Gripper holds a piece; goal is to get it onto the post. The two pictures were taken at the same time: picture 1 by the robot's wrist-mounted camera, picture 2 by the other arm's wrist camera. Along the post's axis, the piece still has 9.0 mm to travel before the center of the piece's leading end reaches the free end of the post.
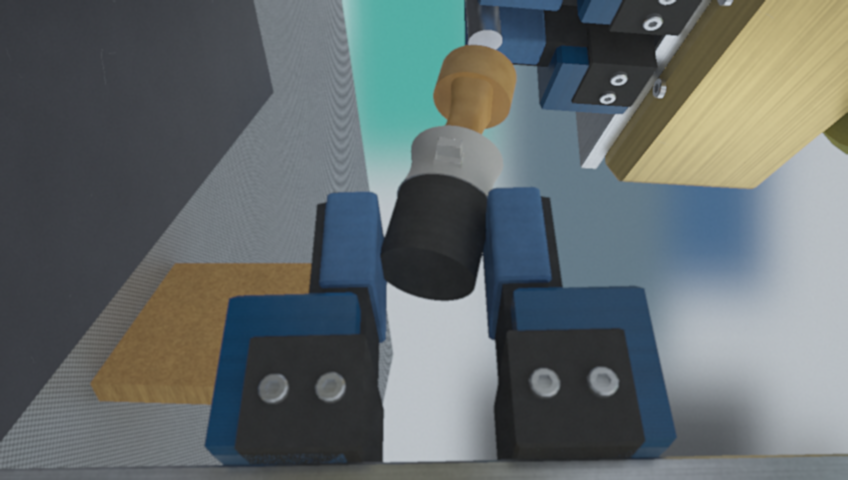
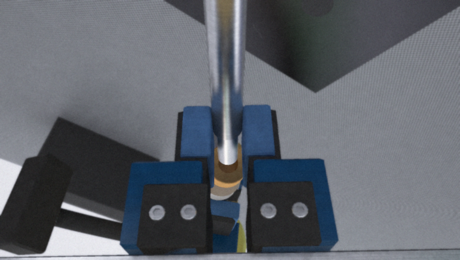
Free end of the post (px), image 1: (485, 41)
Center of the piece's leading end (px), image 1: (478, 74)
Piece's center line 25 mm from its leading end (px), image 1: (456, 158)
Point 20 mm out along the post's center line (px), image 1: (492, 115)
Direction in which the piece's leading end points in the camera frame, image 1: [0.23, -0.82, 0.52]
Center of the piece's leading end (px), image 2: (228, 163)
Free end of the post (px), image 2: (227, 156)
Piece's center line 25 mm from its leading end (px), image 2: (221, 176)
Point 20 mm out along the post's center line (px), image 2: (228, 180)
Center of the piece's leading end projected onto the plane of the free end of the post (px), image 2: (228, 151)
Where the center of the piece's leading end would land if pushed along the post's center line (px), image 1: (476, 41)
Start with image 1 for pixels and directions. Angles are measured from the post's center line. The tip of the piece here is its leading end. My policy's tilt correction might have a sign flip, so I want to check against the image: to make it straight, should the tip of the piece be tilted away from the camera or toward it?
The tip should be tilted toward the camera.
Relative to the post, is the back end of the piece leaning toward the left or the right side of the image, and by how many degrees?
Toward the left side, 14 degrees
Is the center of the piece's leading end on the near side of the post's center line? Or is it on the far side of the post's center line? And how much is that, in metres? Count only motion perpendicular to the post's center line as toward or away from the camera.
0.000 m
